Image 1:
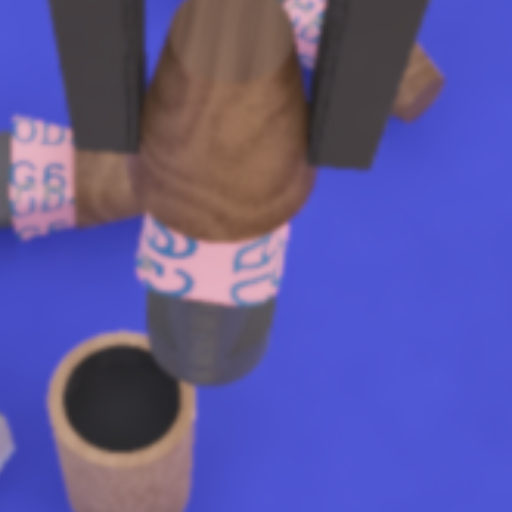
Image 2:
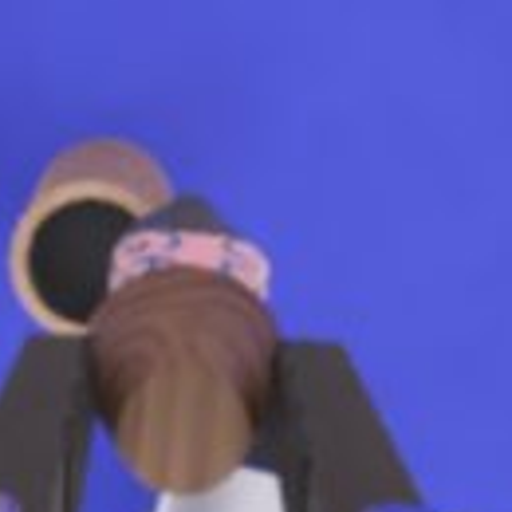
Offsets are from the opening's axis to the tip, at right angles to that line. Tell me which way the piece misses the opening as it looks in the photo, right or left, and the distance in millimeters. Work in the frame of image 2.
Right, 14.7 millimeters
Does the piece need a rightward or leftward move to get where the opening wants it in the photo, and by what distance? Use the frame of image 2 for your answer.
Leftward, 14.7 mm
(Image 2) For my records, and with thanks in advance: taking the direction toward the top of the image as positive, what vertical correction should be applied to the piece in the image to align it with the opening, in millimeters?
-3.8 mm
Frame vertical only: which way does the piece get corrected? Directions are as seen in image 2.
Toward the bottom
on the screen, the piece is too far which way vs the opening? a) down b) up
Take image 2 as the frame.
b
